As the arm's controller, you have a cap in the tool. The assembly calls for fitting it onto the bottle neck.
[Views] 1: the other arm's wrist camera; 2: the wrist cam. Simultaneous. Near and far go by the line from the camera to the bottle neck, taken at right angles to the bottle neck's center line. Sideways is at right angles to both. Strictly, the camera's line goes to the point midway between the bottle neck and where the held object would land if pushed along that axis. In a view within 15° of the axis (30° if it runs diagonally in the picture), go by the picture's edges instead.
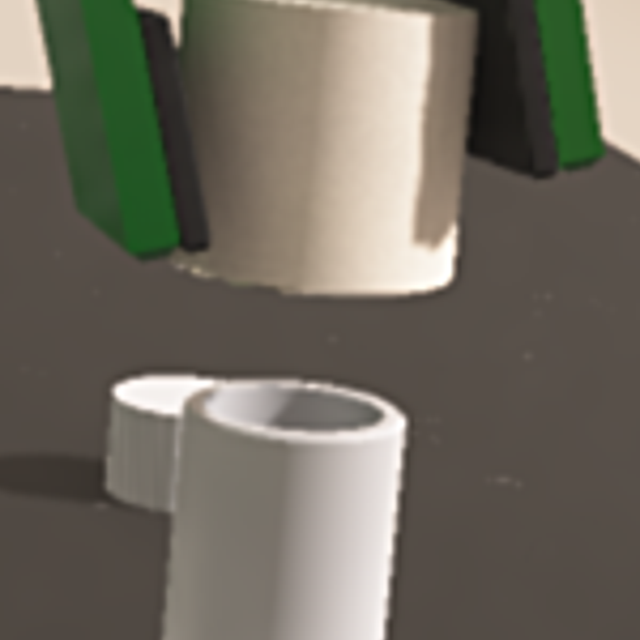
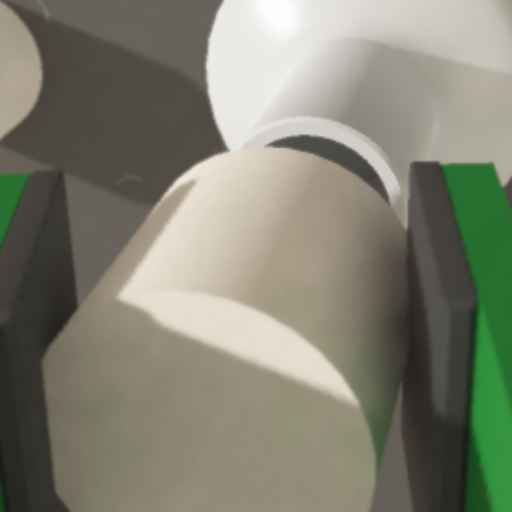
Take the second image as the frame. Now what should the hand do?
It's lined up and straight, so guide it straight on.
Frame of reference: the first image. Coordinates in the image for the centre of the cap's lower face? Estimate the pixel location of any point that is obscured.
(306, 265)
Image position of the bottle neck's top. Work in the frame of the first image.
(294, 407)
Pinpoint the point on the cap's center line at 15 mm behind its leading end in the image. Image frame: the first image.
(327, 49)
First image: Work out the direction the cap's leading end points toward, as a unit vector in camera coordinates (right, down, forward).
[-0.11, 0.98, 0.18]
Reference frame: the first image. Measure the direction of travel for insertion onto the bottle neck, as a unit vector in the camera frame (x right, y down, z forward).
[-0.11, 0.98, 0.18]
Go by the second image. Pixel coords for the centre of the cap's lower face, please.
(282, 274)
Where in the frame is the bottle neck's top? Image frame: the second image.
(312, 208)
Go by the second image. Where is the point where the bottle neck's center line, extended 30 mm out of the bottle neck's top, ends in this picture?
(192, 463)
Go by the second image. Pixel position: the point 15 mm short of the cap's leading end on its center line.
(218, 406)
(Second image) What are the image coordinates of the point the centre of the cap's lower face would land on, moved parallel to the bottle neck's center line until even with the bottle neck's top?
(313, 206)
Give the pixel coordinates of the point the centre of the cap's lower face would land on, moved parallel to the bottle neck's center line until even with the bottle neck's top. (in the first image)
(293, 408)
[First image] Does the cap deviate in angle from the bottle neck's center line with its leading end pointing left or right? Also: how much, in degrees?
left, 0.3 deg
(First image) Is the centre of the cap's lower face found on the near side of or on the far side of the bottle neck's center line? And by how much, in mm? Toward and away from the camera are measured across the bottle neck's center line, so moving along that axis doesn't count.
0 mm
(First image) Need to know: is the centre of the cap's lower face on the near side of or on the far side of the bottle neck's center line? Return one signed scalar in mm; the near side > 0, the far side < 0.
0
